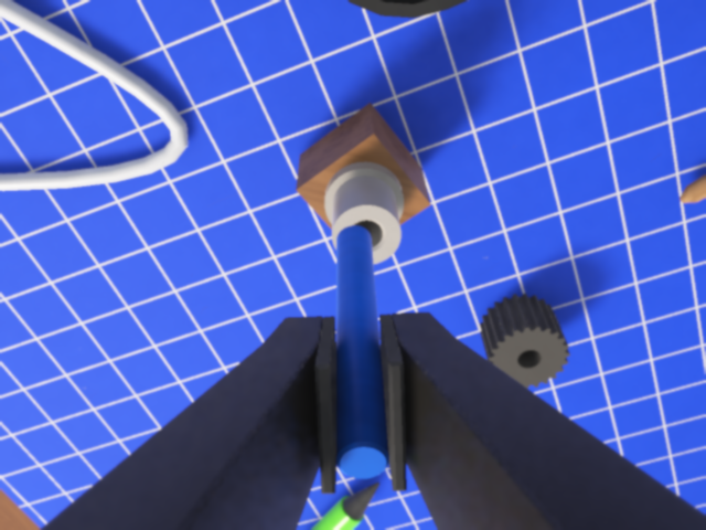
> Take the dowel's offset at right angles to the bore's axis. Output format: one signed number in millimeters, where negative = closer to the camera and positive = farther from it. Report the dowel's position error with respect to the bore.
-6.3
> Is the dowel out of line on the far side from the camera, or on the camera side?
On the camera side, 6.3 mm.
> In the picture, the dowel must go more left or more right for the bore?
More right
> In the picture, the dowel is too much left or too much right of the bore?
Too much left
